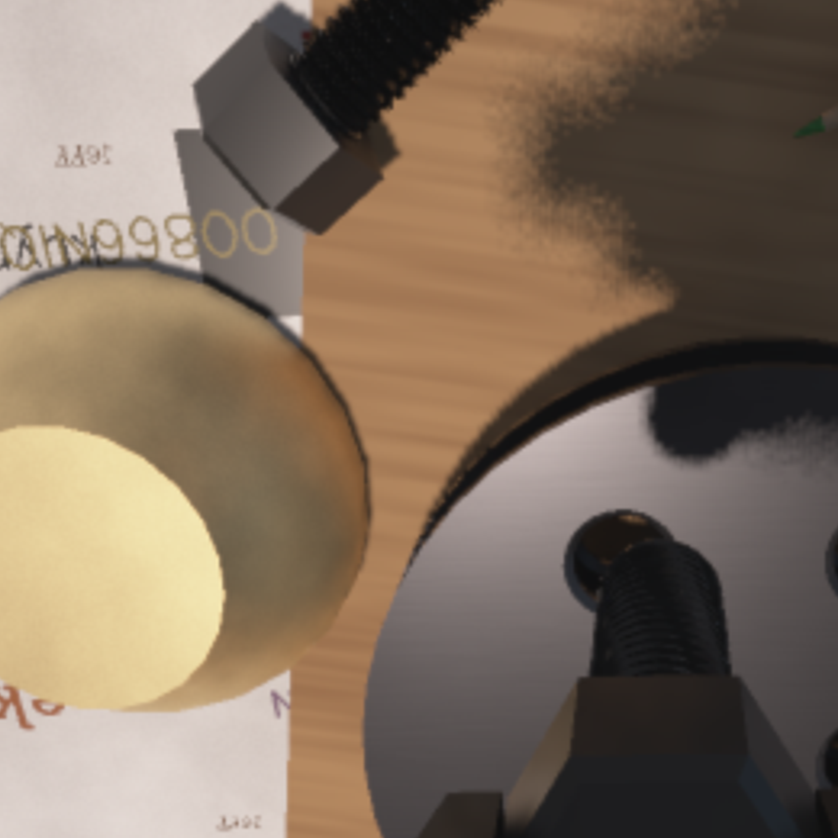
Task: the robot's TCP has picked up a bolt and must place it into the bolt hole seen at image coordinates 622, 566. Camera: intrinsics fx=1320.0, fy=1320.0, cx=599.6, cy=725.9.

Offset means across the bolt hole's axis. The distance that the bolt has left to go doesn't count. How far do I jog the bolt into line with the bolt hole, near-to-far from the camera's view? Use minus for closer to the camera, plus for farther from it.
+20.9 mm

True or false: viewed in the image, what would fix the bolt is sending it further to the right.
False
